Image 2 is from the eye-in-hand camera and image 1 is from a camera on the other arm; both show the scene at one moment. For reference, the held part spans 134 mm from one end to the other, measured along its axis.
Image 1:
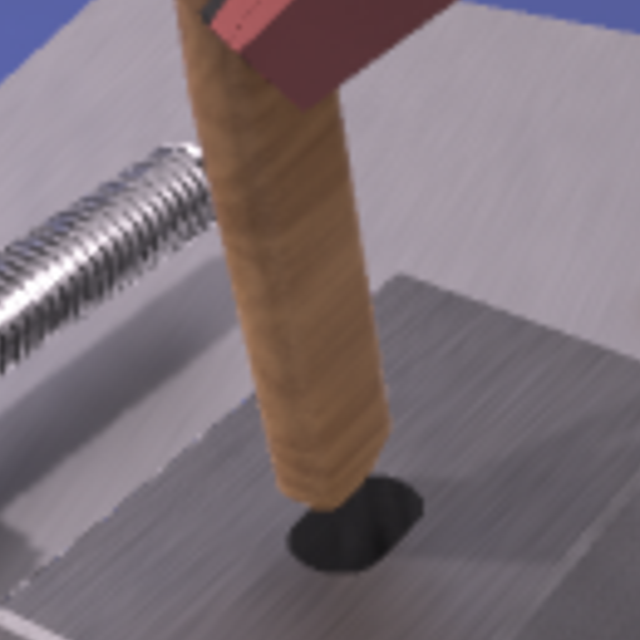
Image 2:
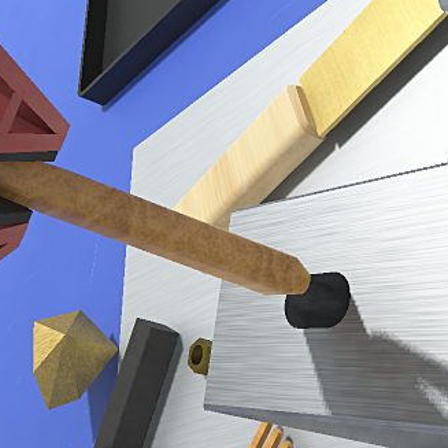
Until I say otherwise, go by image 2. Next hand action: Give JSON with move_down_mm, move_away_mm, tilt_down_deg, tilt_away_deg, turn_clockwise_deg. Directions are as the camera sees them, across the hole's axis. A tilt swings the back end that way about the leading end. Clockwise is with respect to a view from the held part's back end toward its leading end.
{"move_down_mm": 2.1, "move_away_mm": -0.8, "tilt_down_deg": 3, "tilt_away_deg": -13, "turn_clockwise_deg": -6}

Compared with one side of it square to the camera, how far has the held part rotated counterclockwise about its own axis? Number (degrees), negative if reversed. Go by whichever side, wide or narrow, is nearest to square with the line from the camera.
+11

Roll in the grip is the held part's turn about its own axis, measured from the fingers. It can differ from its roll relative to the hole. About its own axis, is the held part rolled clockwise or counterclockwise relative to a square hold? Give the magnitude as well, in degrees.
23° counterclockwise

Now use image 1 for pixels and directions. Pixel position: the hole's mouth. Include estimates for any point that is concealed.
(356, 522)

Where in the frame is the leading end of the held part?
(339, 481)

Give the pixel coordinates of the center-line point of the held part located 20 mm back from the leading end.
(310, 327)

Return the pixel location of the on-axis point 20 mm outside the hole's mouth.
(370, 357)

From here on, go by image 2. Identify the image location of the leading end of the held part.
(298, 283)

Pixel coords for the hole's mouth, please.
(316, 300)

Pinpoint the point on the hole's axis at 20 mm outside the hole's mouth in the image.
(230, 274)

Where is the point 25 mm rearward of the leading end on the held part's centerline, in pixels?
(176, 237)

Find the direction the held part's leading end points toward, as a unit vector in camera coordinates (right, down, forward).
[0.89, 0.37, 0.25]

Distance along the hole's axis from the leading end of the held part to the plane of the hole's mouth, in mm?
4.5 mm

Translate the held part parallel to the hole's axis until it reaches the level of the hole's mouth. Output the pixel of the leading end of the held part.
(316, 288)

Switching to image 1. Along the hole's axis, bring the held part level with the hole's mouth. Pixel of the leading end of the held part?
(337, 516)
